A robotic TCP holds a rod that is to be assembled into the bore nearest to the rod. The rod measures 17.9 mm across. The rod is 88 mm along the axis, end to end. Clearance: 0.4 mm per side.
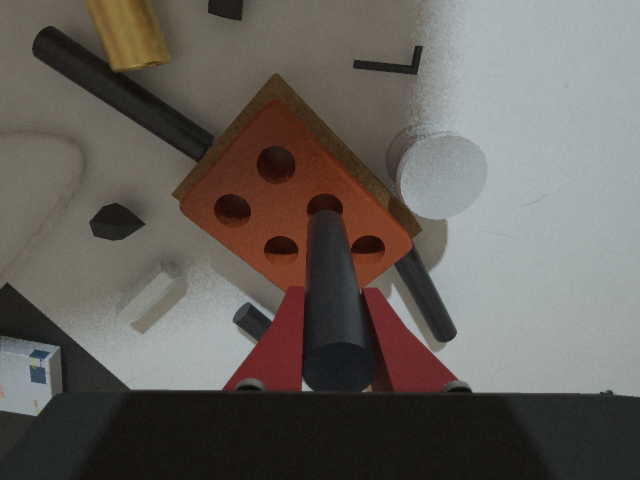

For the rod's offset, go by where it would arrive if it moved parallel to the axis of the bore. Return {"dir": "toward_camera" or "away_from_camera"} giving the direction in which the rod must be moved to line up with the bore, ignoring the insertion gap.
{"dir": "toward_camera"}
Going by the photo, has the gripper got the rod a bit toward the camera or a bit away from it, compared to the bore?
A bit away from the camera, 1 mm.
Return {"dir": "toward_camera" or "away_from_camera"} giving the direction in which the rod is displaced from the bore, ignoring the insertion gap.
{"dir": "away_from_camera"}
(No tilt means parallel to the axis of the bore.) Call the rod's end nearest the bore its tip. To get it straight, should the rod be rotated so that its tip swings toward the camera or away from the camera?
Toward the camera
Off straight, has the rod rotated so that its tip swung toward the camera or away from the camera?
Away from the camera
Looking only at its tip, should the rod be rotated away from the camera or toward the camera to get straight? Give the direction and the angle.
Toward the camera, 2°
